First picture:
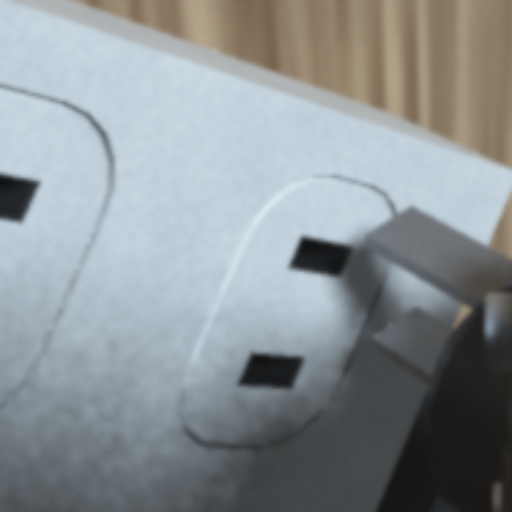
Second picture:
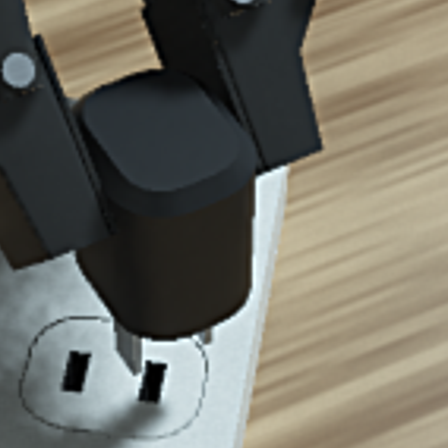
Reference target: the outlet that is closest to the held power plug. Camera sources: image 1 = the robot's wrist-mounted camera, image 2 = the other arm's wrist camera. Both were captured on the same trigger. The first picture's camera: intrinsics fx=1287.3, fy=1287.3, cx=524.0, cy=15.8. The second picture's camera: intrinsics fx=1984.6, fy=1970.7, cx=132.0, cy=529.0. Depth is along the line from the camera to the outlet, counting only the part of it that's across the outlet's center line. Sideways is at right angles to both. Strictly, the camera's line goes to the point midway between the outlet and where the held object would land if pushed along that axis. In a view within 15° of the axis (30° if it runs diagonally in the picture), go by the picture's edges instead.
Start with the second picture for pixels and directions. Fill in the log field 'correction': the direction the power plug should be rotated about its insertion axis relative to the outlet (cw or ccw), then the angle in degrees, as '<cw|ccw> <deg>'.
cw 38

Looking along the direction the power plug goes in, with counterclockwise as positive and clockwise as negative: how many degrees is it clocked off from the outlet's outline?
38°

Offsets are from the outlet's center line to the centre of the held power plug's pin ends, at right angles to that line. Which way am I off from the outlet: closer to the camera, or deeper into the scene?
Closer to the camera.

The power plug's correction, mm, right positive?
-8.1 mm

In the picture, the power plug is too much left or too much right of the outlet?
Too much right

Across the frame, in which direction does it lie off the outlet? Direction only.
right
